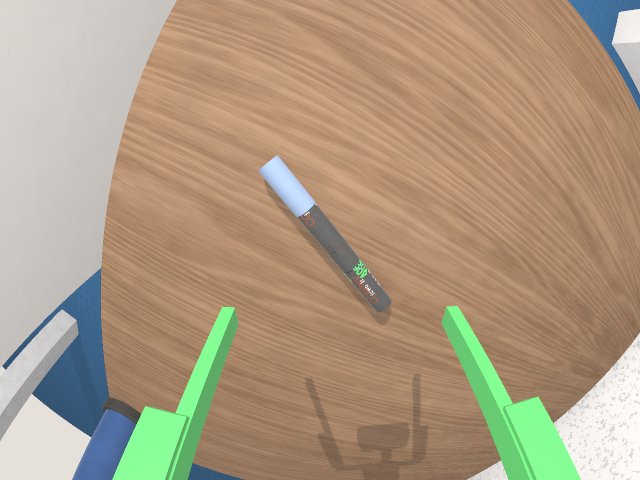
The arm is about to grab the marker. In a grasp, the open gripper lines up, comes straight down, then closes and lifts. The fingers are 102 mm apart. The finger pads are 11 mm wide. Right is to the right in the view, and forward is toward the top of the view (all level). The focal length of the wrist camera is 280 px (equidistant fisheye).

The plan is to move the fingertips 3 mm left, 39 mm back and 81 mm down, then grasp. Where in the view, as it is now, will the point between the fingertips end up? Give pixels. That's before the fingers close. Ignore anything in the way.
[331, 290]

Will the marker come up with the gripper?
Yes

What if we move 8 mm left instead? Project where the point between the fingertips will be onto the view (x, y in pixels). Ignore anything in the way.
[325, 318]

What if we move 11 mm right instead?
[365, 318]

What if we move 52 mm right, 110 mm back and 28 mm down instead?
[397, 394]

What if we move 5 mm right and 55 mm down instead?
[345, 262]

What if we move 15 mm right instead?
[373, 317]

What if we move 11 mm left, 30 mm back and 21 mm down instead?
[319, 334]

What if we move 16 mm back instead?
[341, 341]
